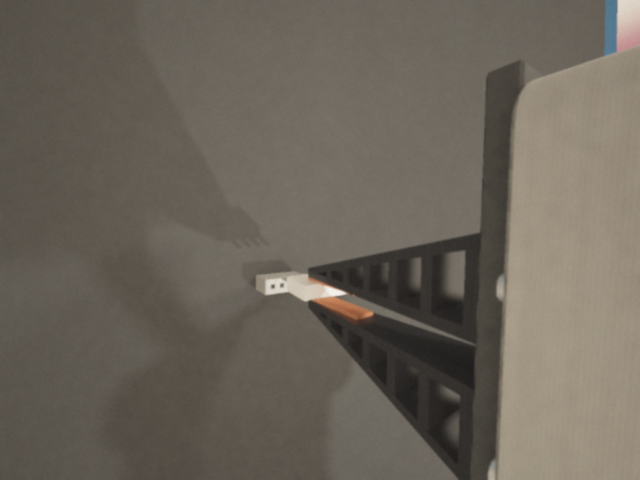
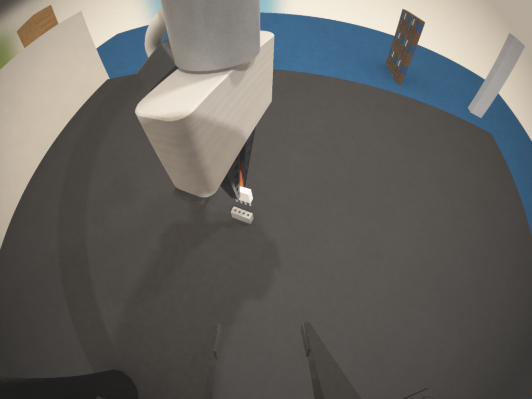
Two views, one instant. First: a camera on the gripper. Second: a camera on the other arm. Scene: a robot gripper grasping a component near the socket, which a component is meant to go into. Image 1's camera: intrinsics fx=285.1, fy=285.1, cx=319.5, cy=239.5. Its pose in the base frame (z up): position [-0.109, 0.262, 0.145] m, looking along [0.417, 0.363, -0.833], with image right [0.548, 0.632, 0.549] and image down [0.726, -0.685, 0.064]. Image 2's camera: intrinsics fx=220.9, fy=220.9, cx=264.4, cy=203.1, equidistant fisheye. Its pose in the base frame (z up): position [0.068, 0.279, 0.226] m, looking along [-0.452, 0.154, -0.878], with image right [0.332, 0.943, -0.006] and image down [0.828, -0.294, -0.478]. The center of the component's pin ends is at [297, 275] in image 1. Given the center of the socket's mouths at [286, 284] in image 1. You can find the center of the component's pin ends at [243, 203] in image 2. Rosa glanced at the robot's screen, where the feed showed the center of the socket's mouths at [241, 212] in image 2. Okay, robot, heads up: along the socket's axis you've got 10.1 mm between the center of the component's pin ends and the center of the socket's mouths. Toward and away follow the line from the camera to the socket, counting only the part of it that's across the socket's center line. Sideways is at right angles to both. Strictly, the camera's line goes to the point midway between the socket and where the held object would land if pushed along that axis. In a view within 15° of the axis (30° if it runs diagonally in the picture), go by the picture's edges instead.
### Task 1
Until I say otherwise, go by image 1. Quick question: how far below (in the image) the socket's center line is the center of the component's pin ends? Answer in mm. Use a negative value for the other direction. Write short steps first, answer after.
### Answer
Tip at [297, 275], socket at [286, 284]
Gap along the axis ≈ 10.1 mm
Pushed straight in, it lands at [288, 272]
Its miss has a component of 11.9 px up in the image
Scale that way ≈ 1.95 px/mm
Offset = 11.9 / 1.95 = 6.1 mm
Final answer: -6.1
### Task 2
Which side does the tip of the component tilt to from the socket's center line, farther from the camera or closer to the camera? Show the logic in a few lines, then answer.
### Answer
If it were straight, the component would be seen about 31° from end-on
It's seen about 28° from end-on
Its rear end leans 31 - 28 = 3° closer to the camera, so its tip points farther from the camera
Final answer: farther
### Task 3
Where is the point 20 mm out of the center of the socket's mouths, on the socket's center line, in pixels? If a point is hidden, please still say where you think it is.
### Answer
[306, 293]
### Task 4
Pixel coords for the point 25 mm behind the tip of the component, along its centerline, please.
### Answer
[323, 287]
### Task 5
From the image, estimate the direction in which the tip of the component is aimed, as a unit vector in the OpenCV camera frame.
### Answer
[-0.50, -0.09, 0.86]
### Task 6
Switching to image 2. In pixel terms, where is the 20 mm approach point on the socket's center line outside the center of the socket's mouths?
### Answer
[239, 203]
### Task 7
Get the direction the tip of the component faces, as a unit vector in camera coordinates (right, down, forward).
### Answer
[0.06, 0.48, 0.88]
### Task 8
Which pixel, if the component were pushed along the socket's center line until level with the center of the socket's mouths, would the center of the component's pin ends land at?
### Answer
[244, 207]
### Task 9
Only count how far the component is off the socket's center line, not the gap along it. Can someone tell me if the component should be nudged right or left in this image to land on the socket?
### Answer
It should be nudged left.
